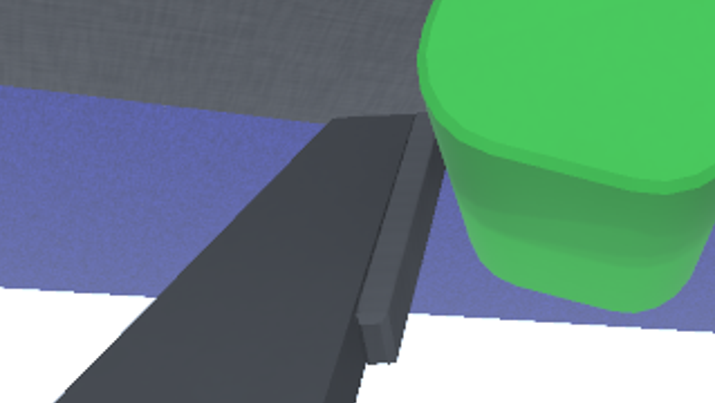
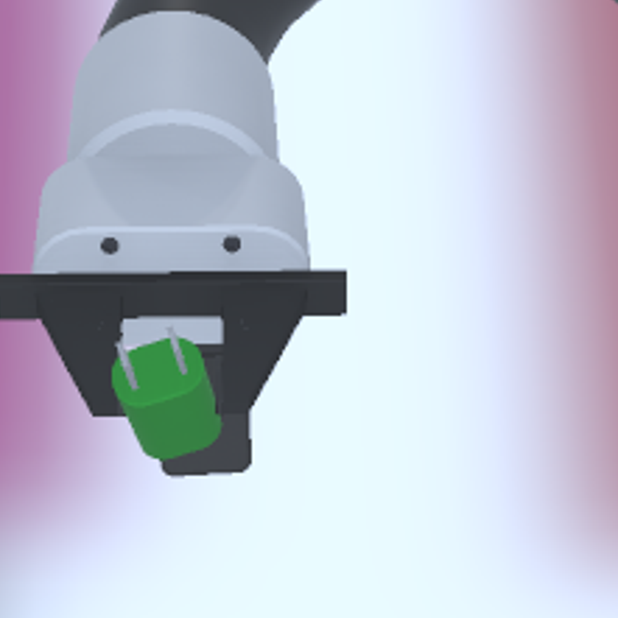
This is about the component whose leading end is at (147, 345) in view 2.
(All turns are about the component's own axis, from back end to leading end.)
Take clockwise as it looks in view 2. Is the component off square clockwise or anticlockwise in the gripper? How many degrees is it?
16° anticlockwise
